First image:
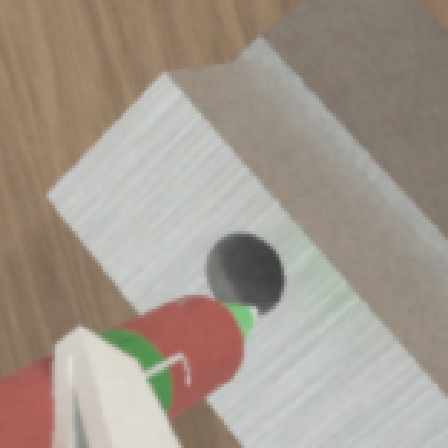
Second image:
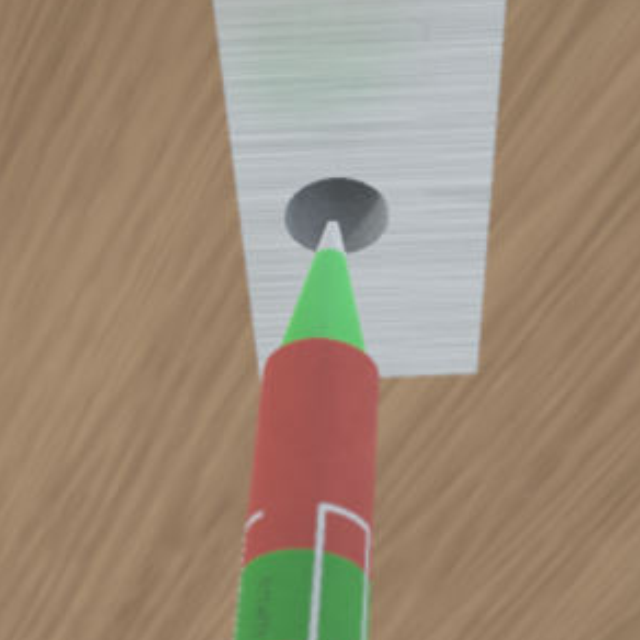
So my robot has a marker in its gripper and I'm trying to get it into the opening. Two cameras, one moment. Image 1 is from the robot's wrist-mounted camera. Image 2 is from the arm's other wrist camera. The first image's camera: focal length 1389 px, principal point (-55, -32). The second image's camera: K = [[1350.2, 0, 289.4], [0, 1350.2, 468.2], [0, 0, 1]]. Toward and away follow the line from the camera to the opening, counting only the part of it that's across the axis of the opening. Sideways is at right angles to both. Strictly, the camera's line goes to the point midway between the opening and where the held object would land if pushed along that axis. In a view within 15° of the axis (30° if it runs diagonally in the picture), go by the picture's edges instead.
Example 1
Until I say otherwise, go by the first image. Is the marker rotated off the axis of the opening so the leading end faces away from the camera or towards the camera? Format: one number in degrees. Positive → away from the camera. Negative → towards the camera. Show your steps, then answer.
Leading end at (253, 312)
50 mm back along its center line: (115, 387)
If it were straight, that would be at (92, 403)
The difference has a component of 26.9 px towards the camera
At about 7.46 px/mm, that's 26.9 / 7.46 = 3.6 mm
Its rear end leans asin(3.6 / 50) = 4° that way, so its leading end points away from the camera
Answer: 4

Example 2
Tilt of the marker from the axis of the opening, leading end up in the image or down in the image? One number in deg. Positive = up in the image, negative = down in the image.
0

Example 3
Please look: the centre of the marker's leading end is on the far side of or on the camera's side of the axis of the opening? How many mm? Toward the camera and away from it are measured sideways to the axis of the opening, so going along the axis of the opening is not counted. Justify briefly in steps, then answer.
The first image: leading end at (253, 312), opening at (244, 274)
The second image: leading end at (332, 224), opening at (336, 217)
Let g be the gap along the axis, d the offset away from the first image's camera, and s the offset downward in the first image
s ≈ 5.2 mm
In the first image it looks 1.3 mm out along the axis: 0.42 g + 0.91 d - 0.03 s = 1.3
In the second image it looks 0.8 mm out along the axis: 0.69 g + 0.15 d - 0.71 s = 0.8
Solving: g = 6.8 mm, d = -1.6 mm
Answer: 1.6 mm to the camera's side
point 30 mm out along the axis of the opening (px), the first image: (159, 317)
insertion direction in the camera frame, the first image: [0.56, 0.00, 0.83]
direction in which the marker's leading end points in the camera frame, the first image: [0.51, 0.04, 0.86]
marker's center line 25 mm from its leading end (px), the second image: (319, 394)
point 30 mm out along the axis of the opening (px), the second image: (342, 413)
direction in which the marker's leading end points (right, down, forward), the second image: [0.07, -0.81, 0.59]
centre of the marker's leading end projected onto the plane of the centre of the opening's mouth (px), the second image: (331, 183)
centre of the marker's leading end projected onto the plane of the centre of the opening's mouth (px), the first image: (271, 302)
